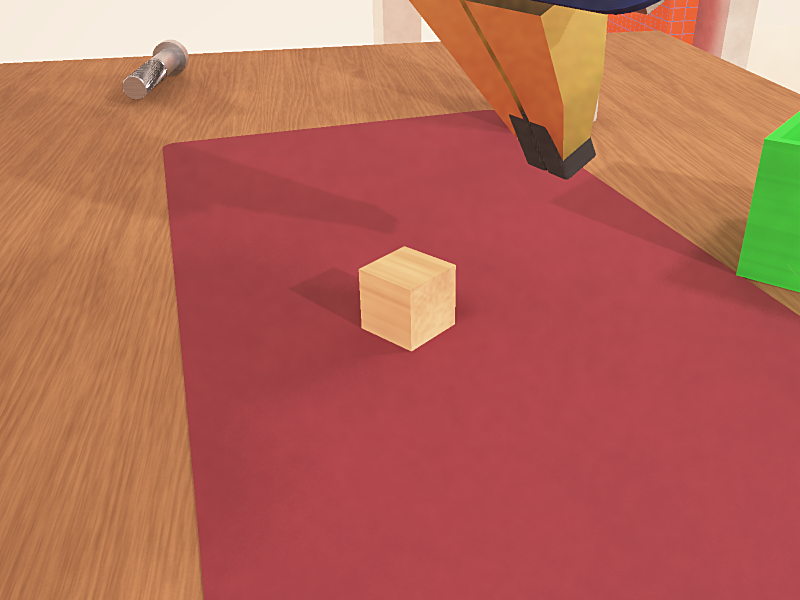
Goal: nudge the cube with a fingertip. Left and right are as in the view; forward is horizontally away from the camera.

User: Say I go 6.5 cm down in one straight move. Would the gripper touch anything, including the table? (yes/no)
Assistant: yes
